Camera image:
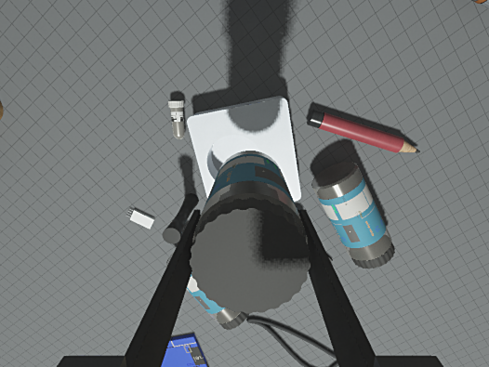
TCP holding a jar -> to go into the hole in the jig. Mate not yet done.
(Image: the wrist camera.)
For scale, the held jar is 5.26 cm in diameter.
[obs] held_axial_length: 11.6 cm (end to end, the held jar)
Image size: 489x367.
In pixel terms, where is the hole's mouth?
(234, 162)

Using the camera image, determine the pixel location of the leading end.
(250, 183)

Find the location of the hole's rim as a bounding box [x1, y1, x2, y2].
[207, 134, 262, 188]

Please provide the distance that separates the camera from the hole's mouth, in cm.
31.3 cm

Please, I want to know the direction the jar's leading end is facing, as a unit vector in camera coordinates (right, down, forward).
[0.00, -0.32, 0.95]

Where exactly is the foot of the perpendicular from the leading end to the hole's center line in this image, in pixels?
(226, 190)

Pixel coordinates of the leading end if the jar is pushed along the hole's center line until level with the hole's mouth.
(252, 156)

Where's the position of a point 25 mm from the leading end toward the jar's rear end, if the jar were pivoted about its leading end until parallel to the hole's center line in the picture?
(248, 194)

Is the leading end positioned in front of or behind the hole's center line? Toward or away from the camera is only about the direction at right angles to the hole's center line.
In front

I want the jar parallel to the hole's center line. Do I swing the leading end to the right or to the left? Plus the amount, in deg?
1° right

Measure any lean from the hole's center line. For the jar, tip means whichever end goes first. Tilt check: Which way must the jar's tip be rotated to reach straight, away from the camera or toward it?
The tip must be rotated 3° toward the camera.

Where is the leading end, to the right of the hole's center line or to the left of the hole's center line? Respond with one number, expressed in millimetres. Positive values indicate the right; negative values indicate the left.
17.3
